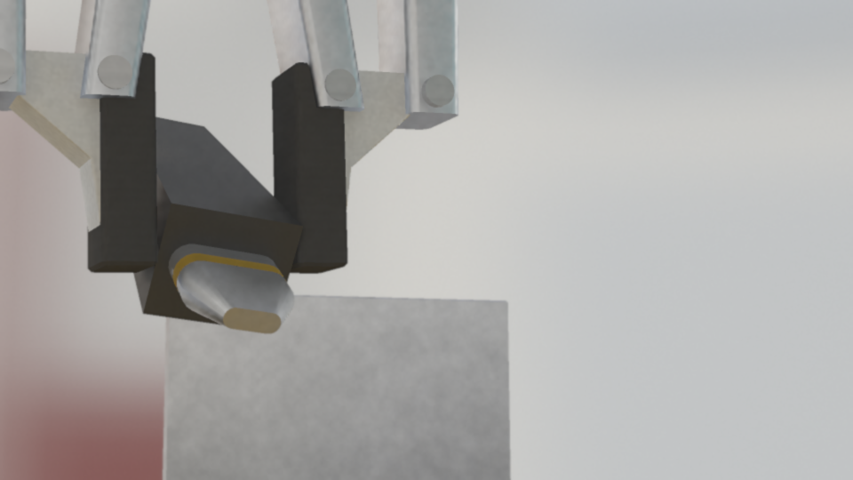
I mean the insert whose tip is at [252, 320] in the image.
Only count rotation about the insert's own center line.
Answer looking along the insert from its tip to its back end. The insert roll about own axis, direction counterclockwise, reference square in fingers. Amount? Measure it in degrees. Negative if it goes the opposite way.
-8
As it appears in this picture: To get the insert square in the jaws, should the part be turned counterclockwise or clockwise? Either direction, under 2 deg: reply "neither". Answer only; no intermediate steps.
Counterclockwise
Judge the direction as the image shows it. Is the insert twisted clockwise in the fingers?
Yes
